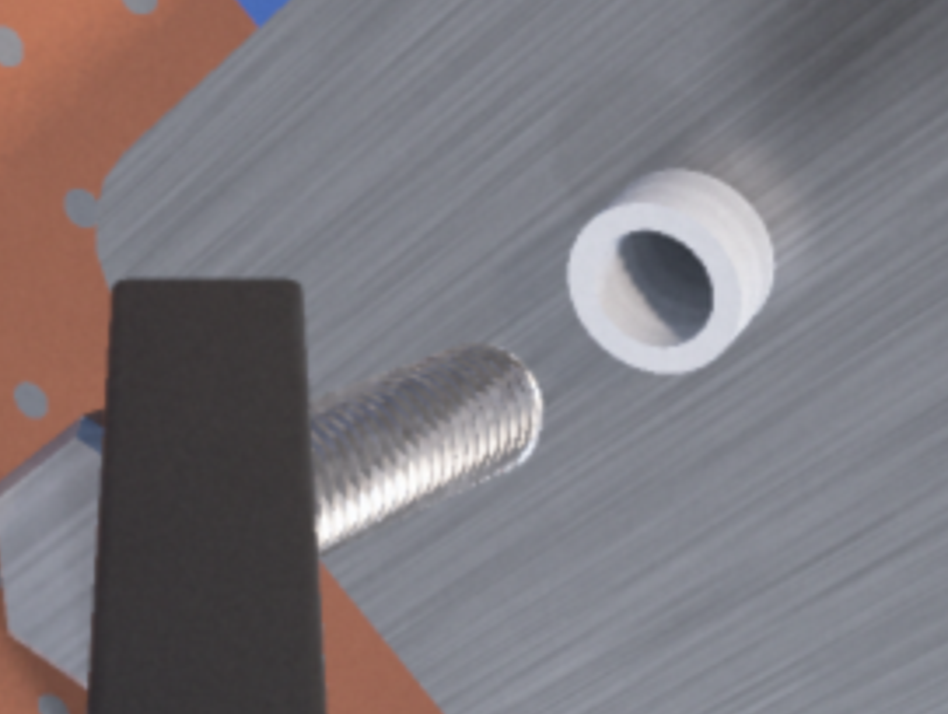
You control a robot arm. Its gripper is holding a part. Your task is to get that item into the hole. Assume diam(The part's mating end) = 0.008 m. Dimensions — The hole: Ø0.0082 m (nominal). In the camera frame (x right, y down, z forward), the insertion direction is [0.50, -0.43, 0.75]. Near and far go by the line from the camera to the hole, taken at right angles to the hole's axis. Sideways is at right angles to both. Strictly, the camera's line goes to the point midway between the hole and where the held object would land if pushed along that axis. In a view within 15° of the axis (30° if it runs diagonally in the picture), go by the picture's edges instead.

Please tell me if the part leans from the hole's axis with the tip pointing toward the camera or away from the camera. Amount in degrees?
Away, 8°

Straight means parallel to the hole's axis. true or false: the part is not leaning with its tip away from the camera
false
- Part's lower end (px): (485, 406)
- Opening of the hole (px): (653, 289)
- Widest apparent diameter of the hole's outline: 128 px
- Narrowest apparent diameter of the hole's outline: 108 px
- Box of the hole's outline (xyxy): [594, 230, 714, 347]
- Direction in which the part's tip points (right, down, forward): [0.56, -0.20, 0.81]
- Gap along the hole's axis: 21 mm
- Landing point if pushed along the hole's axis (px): (623, 269)
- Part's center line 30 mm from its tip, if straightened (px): (230, 660)
